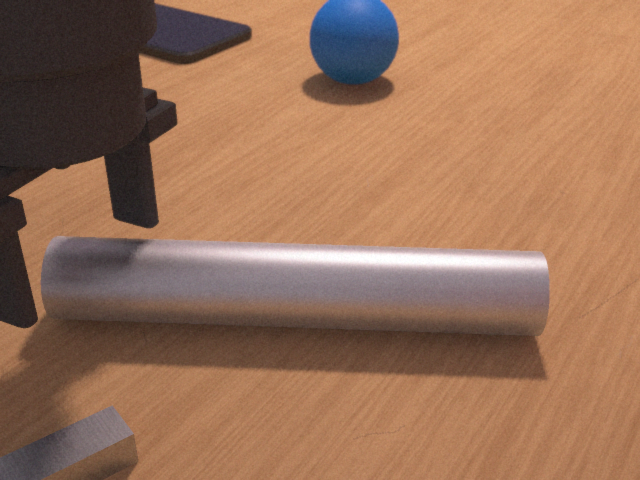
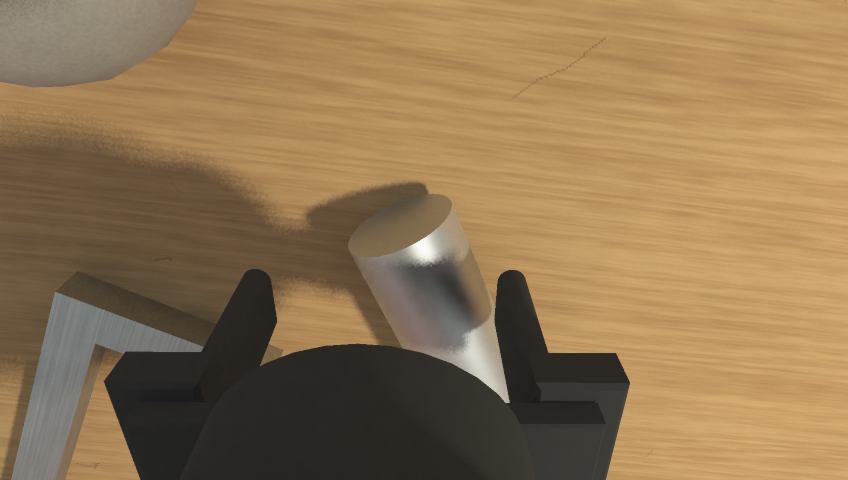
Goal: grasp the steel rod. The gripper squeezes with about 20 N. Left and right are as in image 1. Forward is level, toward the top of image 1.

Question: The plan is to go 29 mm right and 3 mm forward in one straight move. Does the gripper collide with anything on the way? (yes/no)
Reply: no
